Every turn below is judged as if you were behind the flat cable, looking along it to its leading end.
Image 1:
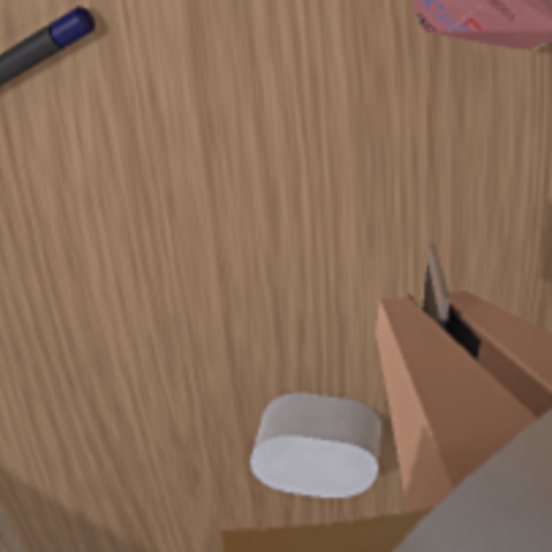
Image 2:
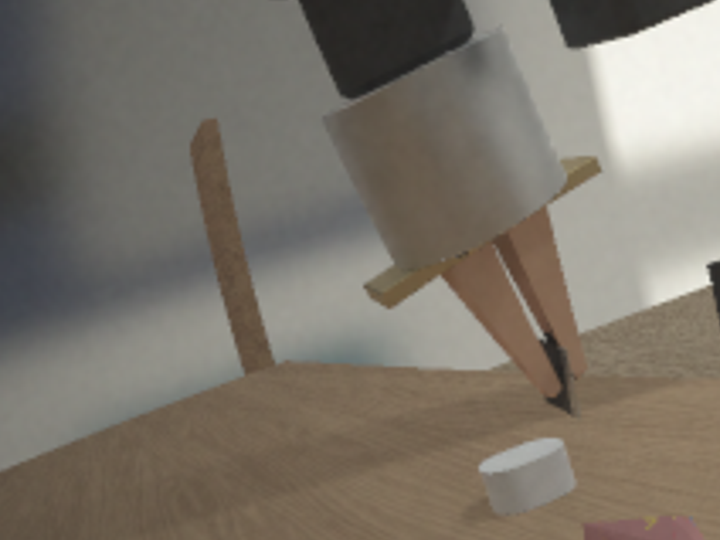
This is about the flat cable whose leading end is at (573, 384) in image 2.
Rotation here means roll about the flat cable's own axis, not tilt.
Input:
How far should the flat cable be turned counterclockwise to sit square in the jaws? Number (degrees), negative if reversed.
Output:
-17

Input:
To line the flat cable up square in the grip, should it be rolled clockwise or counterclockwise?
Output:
clockwise
